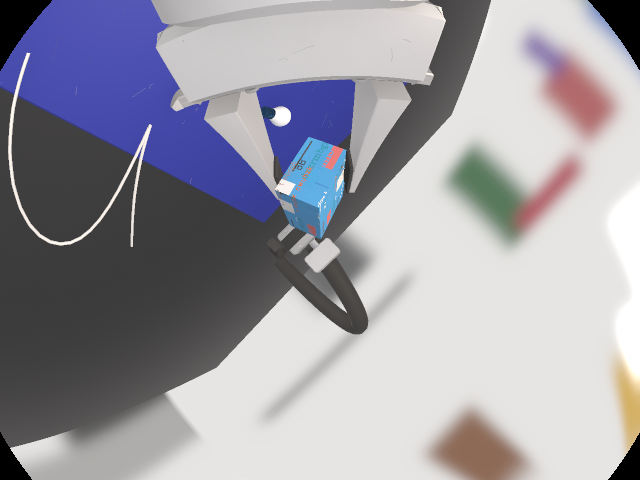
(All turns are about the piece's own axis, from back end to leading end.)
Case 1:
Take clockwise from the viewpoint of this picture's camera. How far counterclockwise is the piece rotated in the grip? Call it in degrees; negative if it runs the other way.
-31
